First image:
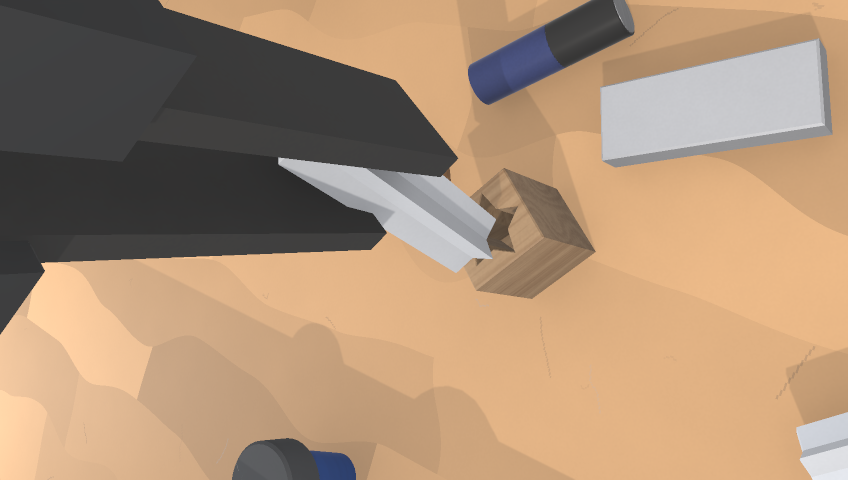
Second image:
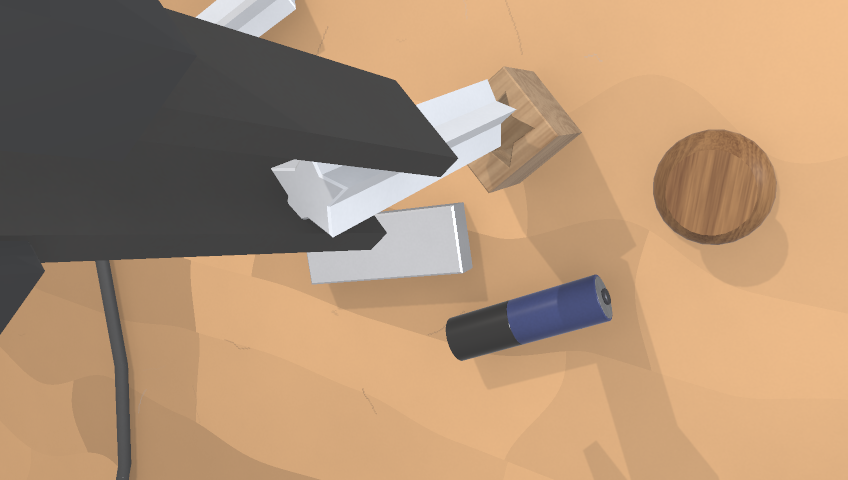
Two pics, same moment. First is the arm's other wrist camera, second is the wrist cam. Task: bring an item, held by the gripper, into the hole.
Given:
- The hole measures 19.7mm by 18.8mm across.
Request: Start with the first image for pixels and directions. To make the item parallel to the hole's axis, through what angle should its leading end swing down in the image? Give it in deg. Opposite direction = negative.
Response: -11
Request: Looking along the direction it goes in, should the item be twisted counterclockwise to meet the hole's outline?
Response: No.
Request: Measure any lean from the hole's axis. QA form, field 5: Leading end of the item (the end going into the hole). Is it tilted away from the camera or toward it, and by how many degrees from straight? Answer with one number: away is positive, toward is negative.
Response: 6°
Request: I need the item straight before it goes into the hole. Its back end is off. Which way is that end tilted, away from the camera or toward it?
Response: Toward the camera.
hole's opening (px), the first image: x=489, y=229
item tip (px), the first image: x=469, y=241
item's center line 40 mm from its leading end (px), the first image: x=391, y=185
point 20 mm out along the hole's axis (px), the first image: x=445, y=217
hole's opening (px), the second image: x=495, y=131
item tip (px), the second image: x=485, y=114
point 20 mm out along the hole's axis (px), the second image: x=470, y=133
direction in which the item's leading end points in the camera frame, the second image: [0.50, -0.33, 0.80]
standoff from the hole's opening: 0.009 m
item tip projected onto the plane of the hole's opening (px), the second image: x=495, y=114
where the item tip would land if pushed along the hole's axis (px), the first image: x=487, y=245
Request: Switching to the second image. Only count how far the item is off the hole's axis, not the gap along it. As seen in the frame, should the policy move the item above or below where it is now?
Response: Below
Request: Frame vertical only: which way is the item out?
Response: Toward the top
